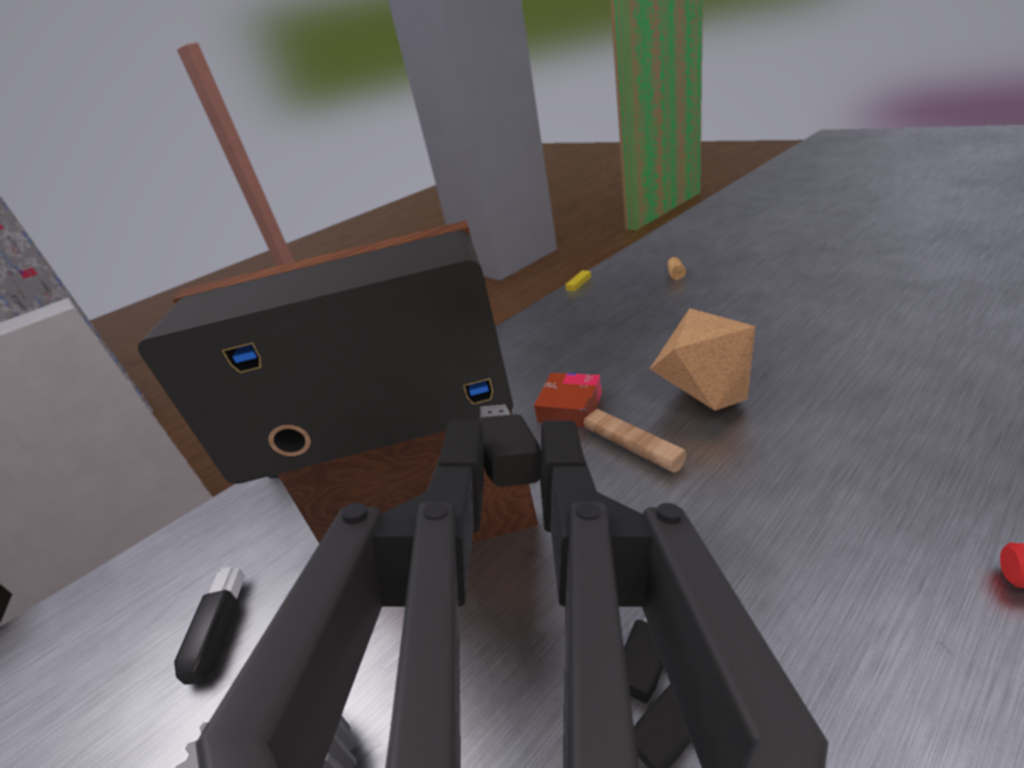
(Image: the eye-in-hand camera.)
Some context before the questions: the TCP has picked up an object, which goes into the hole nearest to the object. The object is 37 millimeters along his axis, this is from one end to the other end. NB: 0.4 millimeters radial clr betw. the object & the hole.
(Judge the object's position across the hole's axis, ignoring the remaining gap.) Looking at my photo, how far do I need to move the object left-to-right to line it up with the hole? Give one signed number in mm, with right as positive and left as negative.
-2.5 mm

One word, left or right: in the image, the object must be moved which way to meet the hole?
left

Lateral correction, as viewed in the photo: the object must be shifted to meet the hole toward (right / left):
Left

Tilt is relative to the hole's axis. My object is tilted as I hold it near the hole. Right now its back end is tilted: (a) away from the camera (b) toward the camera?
b

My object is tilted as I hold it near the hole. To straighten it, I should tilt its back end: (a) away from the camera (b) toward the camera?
a

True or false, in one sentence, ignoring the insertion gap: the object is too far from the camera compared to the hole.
False, it is not too far from the camera.

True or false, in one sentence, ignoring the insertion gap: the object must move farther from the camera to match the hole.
True, it must move farther from the camera.

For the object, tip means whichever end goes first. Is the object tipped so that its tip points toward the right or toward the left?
Its tip points toward the left.

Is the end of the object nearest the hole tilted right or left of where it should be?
left

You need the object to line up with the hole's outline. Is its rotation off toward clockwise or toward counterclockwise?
It's off toward clockwise.

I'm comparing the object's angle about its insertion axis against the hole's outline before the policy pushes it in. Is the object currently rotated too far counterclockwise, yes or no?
No.
